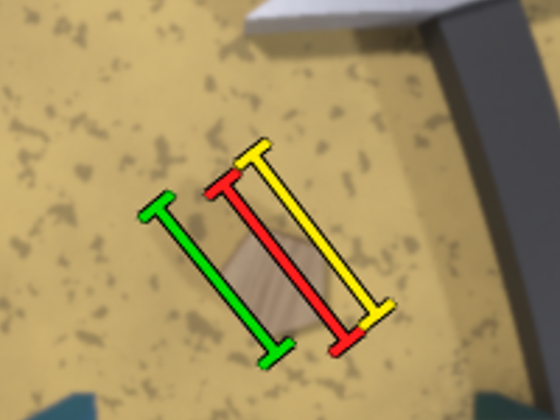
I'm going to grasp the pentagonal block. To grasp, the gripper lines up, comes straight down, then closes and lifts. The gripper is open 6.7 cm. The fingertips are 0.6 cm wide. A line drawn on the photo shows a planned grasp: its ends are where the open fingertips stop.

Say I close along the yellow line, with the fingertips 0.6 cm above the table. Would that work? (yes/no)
no
